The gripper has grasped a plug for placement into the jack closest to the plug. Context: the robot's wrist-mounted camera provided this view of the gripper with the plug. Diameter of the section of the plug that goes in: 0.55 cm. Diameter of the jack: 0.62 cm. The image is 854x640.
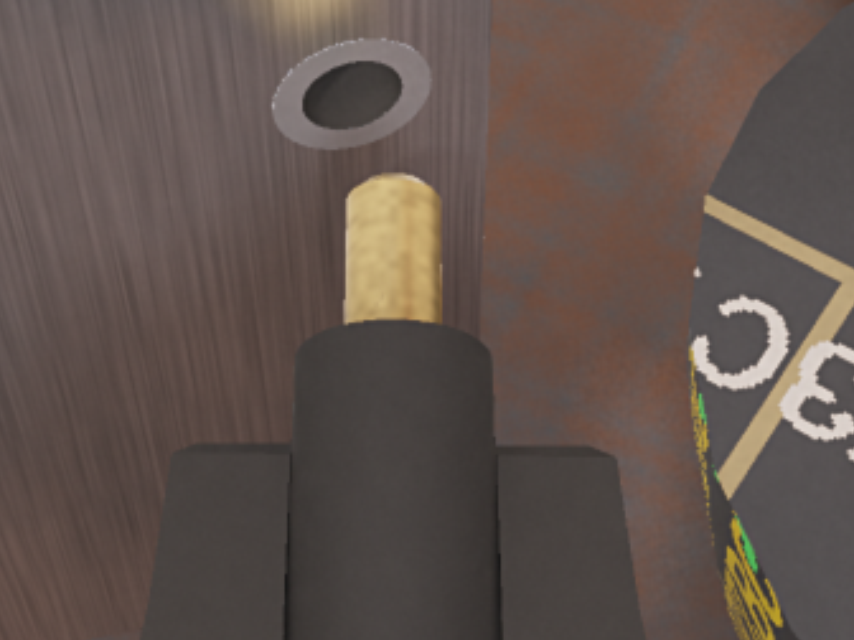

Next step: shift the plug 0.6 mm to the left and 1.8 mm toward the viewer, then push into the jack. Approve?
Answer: No. Tilt the plug's back end 15.6° to the right and 4.9° toward the viewer, pivoting on its tip. Then make that move, and push it straight in.
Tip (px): (393, 189)
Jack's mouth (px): (352, 95)
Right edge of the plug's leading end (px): (426, 187)
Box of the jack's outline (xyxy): [302, 60, 401, 129]
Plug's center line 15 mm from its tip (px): (393, 430)
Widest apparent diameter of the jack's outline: 103 px
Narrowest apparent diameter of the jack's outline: 65 px
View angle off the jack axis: 51.0°
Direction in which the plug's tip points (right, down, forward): [0.02, -0.83, 0.56]

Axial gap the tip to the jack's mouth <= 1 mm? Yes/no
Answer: No
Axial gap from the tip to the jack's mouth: 6.3 mm
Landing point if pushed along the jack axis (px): (368, 110)
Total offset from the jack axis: 1.9 mm
